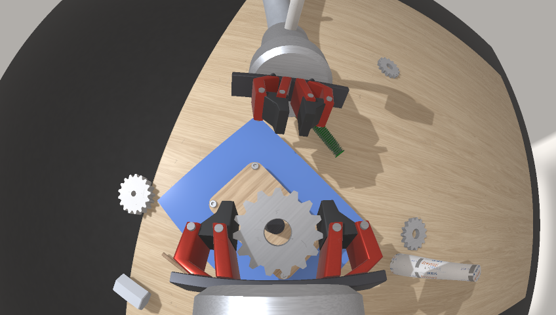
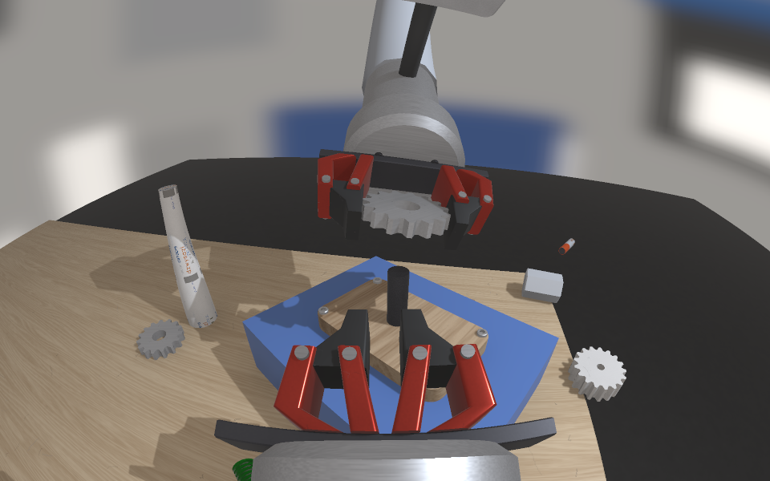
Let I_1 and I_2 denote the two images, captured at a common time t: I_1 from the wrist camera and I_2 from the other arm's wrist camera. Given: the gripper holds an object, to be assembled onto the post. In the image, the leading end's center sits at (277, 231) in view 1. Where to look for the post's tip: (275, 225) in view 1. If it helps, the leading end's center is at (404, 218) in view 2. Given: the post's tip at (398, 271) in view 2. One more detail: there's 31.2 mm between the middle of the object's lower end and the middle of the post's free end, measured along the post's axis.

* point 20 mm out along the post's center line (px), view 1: (279, 225)
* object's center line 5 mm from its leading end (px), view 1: (277, 232)
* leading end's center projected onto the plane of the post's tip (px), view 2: (402, 268)
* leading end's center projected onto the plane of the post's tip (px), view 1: (272, 230)
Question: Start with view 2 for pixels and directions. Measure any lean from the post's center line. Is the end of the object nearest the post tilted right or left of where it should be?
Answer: left
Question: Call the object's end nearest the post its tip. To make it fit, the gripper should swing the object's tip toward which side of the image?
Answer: Right
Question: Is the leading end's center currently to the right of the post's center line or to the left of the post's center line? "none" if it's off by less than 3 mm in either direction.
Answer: none
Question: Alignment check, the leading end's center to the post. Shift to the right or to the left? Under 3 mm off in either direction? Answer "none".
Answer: none
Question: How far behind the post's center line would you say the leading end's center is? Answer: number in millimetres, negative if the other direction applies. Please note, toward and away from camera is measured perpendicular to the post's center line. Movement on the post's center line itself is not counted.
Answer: 4
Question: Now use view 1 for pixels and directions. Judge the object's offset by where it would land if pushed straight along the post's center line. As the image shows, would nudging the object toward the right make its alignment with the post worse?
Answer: No
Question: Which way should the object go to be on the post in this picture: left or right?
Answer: right
